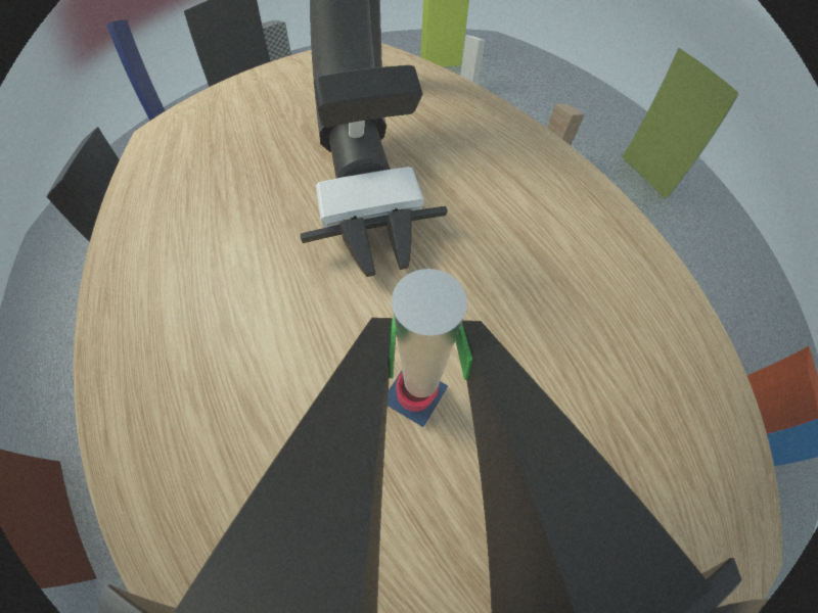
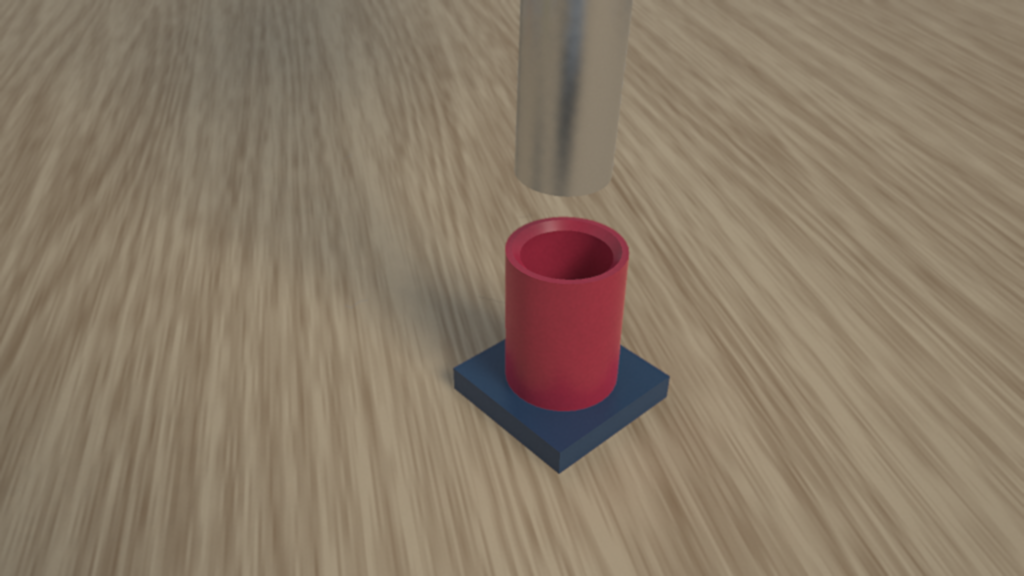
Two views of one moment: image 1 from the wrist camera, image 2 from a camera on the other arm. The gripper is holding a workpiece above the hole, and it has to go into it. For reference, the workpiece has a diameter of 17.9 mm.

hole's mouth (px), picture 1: (417, 386)
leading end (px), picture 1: (421, 380)
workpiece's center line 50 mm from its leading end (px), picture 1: (424, 350)
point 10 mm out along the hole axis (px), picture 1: (418, 382)
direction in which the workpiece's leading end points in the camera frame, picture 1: [0.02, 0.46, 0.89]
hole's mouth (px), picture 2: (566, 248)
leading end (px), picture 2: (563, 171)
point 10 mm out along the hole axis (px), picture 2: (569, 203)
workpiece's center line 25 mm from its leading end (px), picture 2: (573, 37)
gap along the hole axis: 16.5 mm
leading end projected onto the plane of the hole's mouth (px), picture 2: (559, 247)
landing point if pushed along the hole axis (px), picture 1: (419, 386)
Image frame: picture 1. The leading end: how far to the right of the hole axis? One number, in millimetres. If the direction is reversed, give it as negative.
1.4
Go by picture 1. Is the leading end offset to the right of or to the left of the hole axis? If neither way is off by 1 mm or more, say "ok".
right
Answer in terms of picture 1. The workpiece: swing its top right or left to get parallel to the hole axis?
right
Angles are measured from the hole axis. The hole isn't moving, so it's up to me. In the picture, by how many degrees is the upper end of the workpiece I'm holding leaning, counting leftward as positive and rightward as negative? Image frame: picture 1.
2°
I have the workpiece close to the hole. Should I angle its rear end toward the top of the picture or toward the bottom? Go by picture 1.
Bottom
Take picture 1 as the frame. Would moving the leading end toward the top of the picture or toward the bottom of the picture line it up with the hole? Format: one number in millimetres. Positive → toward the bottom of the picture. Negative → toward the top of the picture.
0.0
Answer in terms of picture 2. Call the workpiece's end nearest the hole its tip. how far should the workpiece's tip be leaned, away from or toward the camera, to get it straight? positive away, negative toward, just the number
-2°
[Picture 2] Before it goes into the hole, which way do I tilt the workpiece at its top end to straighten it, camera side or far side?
Far side
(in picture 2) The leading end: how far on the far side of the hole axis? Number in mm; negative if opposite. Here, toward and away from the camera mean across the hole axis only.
0.3
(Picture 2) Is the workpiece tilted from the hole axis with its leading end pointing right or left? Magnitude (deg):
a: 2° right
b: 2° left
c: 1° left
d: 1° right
b
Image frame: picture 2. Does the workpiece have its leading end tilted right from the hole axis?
no
